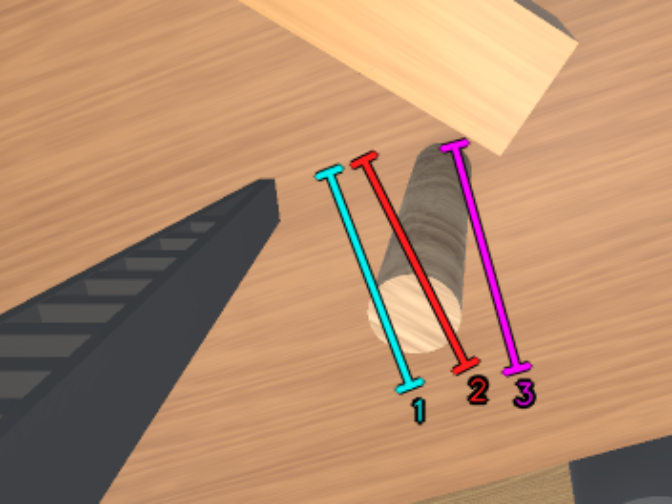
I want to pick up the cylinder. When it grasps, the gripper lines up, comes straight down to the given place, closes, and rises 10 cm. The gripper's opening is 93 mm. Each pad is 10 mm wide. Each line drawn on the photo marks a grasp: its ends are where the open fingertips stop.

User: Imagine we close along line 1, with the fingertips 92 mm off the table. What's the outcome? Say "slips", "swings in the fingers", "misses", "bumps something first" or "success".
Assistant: slips
